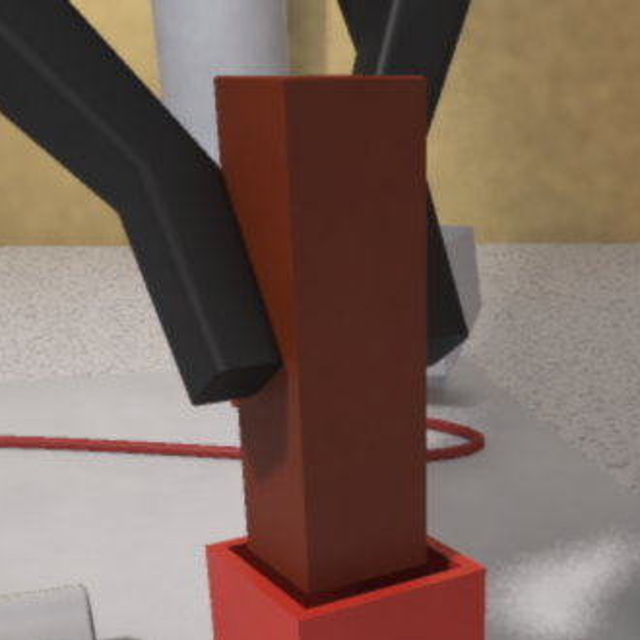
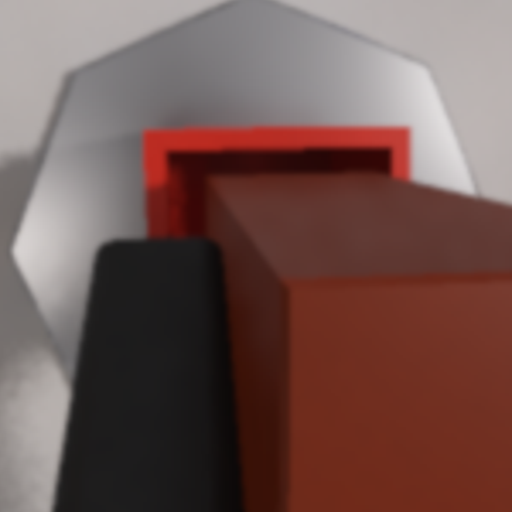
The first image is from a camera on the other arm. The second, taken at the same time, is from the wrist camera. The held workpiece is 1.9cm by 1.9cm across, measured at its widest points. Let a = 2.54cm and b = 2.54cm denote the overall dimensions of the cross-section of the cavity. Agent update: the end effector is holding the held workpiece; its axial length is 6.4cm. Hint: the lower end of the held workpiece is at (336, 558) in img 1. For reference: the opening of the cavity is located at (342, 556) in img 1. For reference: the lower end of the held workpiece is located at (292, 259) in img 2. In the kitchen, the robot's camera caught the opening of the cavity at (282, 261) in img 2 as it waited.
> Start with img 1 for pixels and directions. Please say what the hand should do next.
It's lined up and straight, so slide it straight in.

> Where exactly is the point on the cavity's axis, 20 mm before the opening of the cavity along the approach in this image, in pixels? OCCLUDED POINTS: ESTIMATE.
(337, 424)

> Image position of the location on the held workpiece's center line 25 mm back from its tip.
(329, 389)

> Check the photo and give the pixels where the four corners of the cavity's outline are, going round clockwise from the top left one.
(226, 547), (372, 512), (463, 566), (306, 609)

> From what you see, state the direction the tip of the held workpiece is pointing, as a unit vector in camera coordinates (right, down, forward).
[0.00, 0.91, 0.42]

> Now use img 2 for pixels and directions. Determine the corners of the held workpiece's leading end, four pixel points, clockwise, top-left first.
(205, 176), (375, 172), (374, 338), (209, 344)

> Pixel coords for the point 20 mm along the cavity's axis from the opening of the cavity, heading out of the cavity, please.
(311, 297)

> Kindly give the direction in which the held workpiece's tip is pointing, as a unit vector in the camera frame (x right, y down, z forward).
[0.00, -0.17, 0.99]

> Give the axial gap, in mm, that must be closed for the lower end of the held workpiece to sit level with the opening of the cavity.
0.2 mm

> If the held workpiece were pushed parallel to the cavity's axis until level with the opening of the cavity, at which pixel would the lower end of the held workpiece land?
(292, 258)

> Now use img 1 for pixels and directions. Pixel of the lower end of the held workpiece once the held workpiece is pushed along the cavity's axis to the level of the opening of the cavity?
(336, 559)
